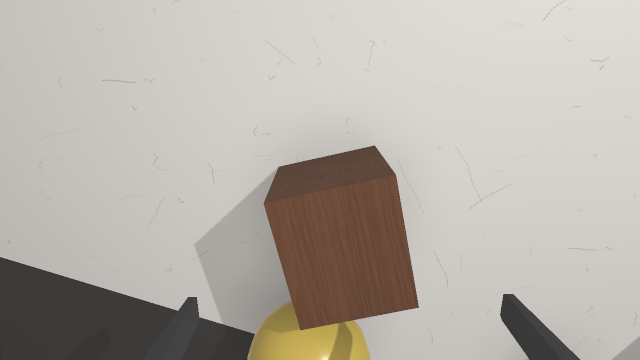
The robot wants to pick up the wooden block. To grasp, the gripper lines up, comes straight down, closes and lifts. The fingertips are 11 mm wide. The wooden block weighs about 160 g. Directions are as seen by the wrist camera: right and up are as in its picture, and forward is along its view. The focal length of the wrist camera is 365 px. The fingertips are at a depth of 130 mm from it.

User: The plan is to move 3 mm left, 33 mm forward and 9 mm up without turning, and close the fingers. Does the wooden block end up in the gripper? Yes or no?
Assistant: No

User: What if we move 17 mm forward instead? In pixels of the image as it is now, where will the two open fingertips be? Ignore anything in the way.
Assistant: [211, 293] and [481, 290]

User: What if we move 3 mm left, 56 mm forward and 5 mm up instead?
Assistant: [228, 259] and [440, 256]

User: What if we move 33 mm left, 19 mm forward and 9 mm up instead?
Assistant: [131, 270] and [396, 267]

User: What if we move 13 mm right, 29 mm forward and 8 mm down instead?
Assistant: [250, 301] and [498, 298]

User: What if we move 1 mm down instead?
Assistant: [198, 309] and [501, 306]

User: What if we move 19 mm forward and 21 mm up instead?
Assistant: [213, 240] and [478, 237]

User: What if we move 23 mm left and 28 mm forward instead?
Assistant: [165, 284] and [415, 282]
